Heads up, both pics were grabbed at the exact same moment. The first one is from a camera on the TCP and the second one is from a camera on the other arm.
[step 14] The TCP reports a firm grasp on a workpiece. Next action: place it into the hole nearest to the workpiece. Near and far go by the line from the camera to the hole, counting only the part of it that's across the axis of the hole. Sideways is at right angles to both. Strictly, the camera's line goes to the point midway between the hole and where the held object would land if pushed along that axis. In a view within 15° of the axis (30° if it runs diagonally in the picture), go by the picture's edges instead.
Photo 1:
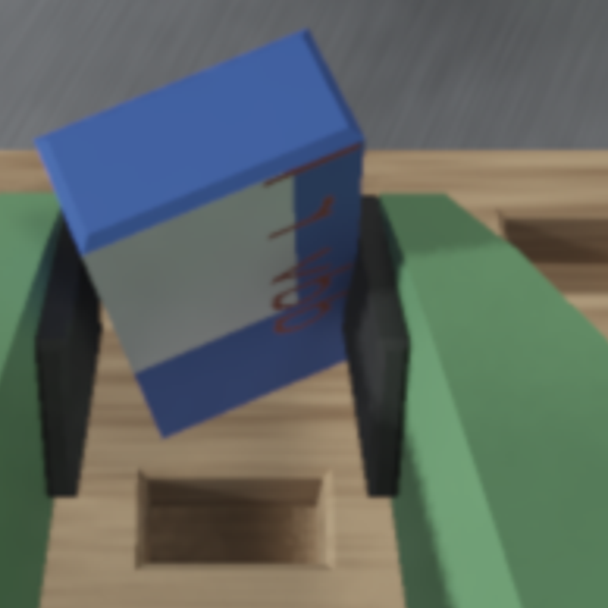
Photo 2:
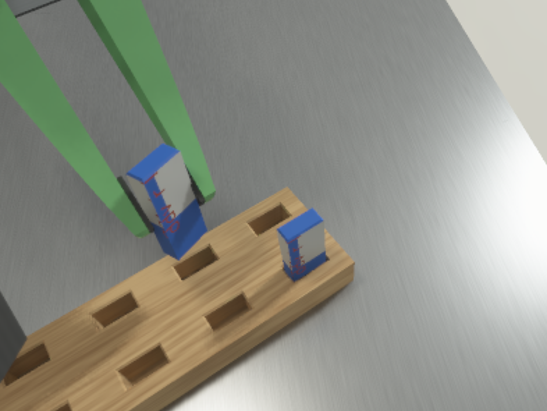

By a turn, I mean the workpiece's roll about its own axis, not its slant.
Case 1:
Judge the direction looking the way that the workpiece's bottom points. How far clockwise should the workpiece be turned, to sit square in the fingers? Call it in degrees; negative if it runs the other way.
23
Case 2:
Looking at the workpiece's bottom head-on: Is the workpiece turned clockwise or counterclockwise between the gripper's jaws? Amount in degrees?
Clockwise, 23°
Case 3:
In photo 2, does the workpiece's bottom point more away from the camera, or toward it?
Away
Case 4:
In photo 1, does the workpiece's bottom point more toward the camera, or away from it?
Away
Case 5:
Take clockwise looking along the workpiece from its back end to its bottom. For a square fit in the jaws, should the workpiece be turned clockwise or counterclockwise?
Clockwise
